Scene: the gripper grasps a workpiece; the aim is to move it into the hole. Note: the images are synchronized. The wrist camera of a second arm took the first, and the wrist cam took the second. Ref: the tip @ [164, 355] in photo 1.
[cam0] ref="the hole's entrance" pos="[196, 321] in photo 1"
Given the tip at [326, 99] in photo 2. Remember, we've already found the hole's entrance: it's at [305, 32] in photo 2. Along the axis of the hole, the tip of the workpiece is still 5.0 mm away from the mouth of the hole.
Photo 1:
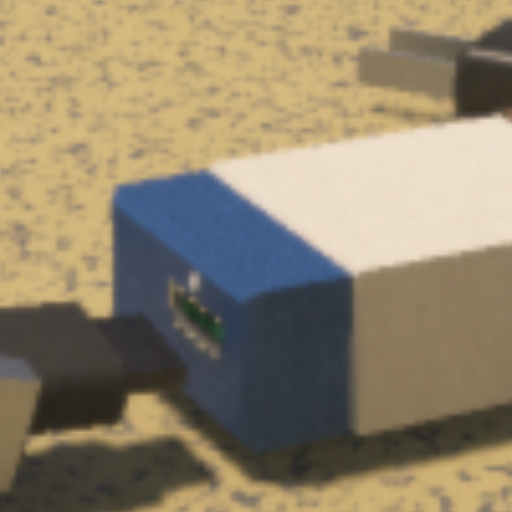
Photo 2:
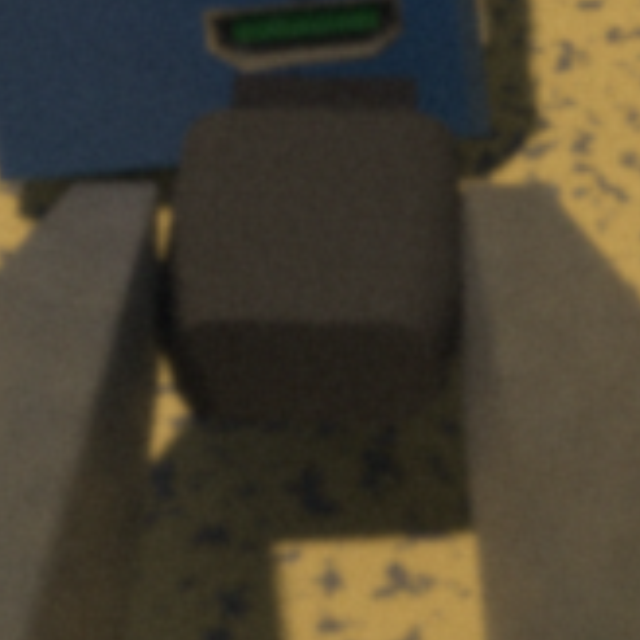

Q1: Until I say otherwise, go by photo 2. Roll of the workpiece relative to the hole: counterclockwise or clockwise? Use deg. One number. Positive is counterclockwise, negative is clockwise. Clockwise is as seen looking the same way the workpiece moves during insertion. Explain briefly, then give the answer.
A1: Across its tip, its midline runs from [235, 97] to [417, 101]
Matched to the hole, that would run from [236, 107] to [417, 91]
So it's rolled about 7° clockwise
Answer: -7
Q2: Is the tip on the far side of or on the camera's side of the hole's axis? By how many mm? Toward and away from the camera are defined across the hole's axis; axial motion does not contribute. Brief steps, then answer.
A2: Photo 2: tip at [326, 99], hole at [305, 32]
Photo 1: tip at [164, 355], hole at [196, 321]
Let g be the gap along the axis, d the offset away from photo 2's camera, and s the offset to the right in photo 2
s ≈ 1.7 mm
In photo 2 it looks 5.1 mm out along the axis: 0.55 g + 0.84 d - 0.01 s = 5.1
In photo 1 it looks 4.6 mm out along the axis: 0.92 g + 0.22 d - 0.33 s = 4.6
Solving: g = 4.9 mm, d = 2.9 mm
Answer: 2.9 mm to the far side
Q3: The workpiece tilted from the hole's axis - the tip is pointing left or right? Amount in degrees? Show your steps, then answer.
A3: Tip at [326, 99]
30 mm back along its center line: [307, 333]
If it were straight, that would be at [323, 365]
The difference has a component of 17.1 px left
At about 15.43 px/mm, that's 17.1 / 15.43 = 1.1 mm
Its back end leans asin(1.1 / 30) = 2° that way, so its tip points right
Answer: 2° right
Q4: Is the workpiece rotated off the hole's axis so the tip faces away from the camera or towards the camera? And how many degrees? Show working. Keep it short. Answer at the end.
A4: If it were straight, the workpiece would be seen about 35° from end-on
It's seen about 30° from end-on
Its back end leans 35 - 30 = 5° towards the camera, so its tip points away from the camera
Answer: 5° away
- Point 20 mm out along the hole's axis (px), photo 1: [48, 351]
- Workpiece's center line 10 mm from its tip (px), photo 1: [90, 362]
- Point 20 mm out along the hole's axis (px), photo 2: [301, 189]
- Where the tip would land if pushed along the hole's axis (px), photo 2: [326, 63]
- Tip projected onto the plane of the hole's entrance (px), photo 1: [200, 347]
